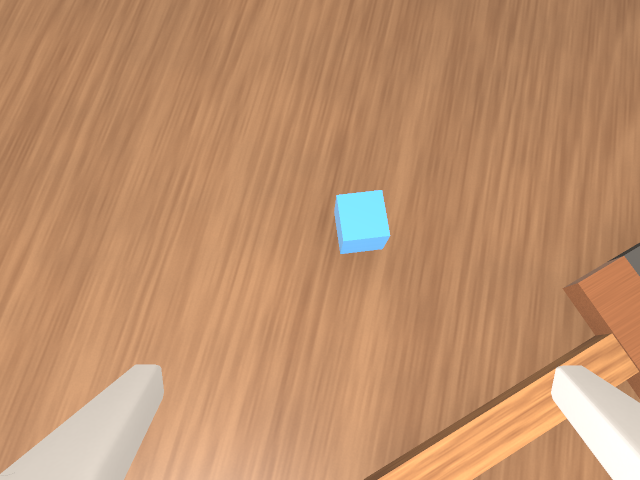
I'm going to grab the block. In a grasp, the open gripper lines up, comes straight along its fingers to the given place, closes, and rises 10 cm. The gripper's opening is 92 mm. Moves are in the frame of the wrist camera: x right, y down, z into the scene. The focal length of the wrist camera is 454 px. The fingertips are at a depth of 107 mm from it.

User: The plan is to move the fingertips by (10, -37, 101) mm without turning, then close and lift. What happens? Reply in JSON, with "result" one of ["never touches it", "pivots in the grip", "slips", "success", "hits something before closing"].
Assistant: {"result": "success"}

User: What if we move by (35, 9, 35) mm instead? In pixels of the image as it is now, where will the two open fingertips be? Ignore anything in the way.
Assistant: (312, 374) and (606, 374)

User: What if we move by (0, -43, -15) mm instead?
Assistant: (136, 188) and (591, 192)

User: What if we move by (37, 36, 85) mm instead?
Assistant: (319, 403) and (537, 403)

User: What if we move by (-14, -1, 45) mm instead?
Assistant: (167, 334) and (442, 335)

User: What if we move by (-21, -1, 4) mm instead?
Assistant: (79, 372) and (458, 373)
